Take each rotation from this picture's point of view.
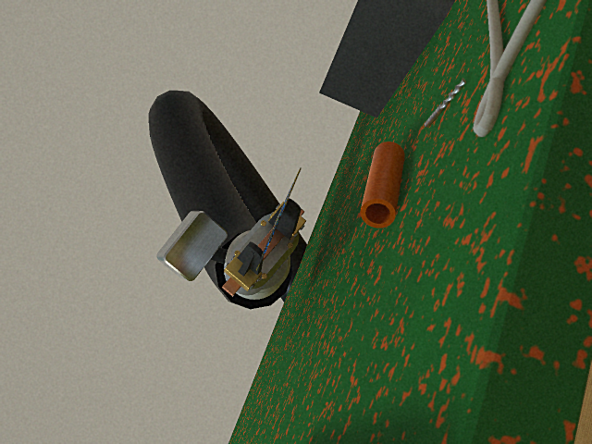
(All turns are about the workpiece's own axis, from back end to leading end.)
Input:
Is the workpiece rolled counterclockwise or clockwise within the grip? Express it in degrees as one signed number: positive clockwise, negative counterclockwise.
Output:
-17
